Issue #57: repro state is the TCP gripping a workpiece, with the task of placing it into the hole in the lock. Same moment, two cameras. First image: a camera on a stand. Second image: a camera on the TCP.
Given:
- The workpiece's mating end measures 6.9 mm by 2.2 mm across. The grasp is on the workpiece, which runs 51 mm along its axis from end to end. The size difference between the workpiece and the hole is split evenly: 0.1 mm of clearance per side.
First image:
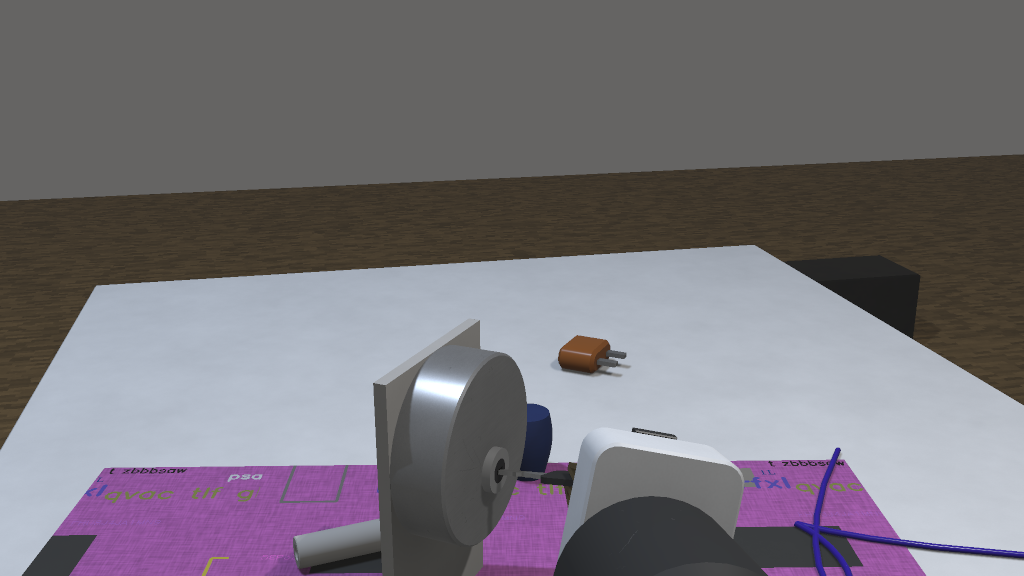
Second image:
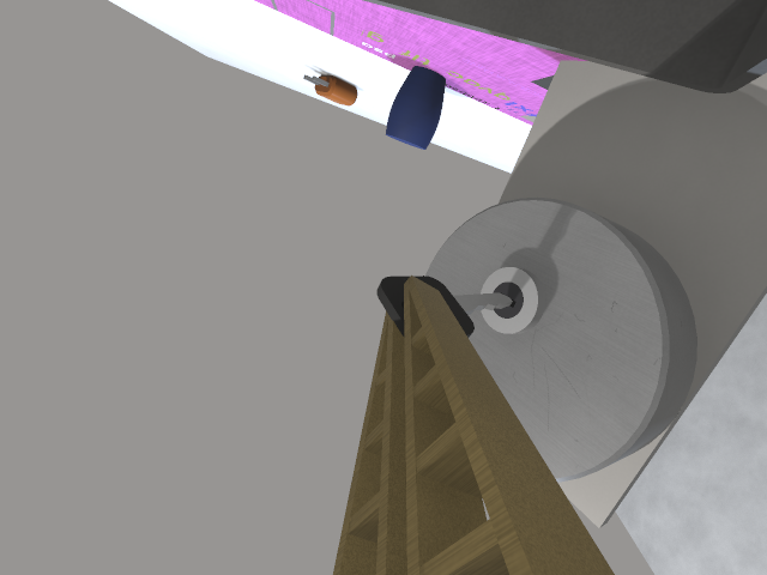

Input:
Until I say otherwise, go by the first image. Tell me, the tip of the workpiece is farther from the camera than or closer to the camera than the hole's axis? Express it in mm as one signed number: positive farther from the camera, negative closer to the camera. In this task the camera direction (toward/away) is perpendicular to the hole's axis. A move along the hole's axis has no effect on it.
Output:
-1.1

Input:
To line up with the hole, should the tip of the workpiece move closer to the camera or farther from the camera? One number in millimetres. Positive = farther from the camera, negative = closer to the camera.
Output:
1.1

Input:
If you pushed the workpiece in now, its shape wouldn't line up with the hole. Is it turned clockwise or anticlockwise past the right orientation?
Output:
It's turned clockwise past it.

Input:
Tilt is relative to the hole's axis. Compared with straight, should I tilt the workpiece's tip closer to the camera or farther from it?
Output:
Closer to the camera.

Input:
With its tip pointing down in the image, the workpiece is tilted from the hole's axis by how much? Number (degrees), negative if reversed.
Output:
6.0

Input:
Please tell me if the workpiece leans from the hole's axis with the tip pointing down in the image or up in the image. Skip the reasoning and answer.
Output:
Down

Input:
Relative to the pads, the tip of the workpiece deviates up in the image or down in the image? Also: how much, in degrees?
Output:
Down, 11.4°
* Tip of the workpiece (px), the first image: (499, 472)
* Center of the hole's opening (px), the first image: (499, 470)
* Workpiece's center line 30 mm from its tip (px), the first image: (553, 477)
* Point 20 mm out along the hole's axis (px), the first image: (535, 478)
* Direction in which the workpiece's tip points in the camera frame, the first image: [-0.90, 0.00, 0.43]
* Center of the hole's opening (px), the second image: (506, 300)
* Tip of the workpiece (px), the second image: (509, 301)
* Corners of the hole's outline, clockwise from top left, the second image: (500, 292), (516, 301), (513, 308), (497, 298)
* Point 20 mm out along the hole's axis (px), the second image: (470, 296)
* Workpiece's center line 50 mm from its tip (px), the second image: (394, 311)
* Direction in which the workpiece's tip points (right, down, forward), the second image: [0.80, -0.03, 0.60]
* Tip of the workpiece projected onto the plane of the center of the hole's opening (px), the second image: (509, 301)
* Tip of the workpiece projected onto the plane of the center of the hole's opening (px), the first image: (498, 472)

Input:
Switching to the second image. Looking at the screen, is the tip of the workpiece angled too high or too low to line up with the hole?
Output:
Too high

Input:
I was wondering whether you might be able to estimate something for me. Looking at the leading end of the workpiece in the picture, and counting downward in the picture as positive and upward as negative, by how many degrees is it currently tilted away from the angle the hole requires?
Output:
-6.8°
